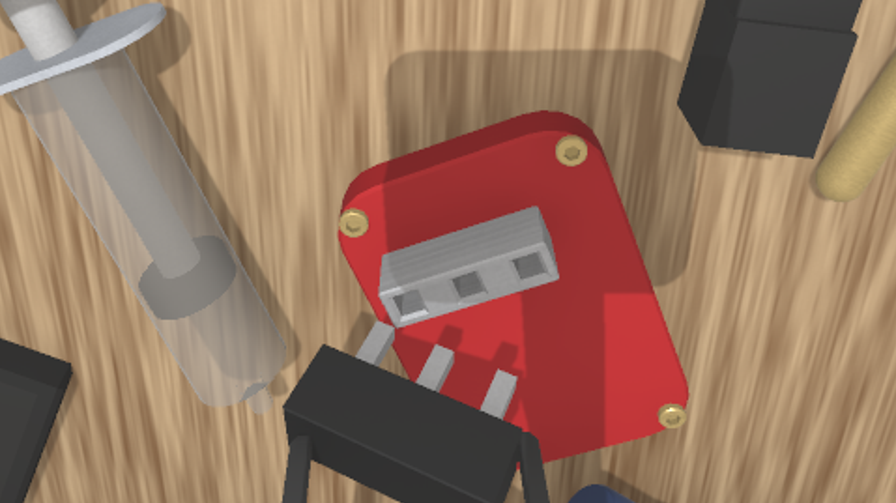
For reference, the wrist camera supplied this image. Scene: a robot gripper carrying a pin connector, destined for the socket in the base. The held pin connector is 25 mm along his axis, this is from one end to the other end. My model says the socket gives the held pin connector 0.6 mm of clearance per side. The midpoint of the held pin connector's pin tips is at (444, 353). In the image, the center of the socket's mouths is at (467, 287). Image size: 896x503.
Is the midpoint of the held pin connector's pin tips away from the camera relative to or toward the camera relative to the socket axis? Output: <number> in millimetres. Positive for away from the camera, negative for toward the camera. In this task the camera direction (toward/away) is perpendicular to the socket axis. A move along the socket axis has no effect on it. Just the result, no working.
+8.6
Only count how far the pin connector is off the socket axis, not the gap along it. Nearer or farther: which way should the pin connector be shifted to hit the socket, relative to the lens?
Nearer
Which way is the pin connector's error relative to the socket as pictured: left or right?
Left
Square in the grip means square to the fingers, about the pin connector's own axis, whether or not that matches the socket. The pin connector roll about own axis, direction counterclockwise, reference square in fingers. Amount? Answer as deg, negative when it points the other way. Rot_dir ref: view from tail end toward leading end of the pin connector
-1
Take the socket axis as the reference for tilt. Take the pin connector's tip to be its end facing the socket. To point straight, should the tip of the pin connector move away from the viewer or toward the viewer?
away
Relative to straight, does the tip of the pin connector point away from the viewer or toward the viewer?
toward
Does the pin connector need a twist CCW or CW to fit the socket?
It needs a 26° twist CCW.
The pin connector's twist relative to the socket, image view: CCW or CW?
CW
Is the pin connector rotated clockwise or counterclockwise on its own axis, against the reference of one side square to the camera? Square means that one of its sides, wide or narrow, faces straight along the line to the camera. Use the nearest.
counterclockwise
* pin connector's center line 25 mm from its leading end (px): (383, 473)
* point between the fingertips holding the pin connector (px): (413, 440)
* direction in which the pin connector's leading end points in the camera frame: [0.43, -0.55, 0.71]
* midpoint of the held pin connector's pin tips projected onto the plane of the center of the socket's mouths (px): (444, 324)
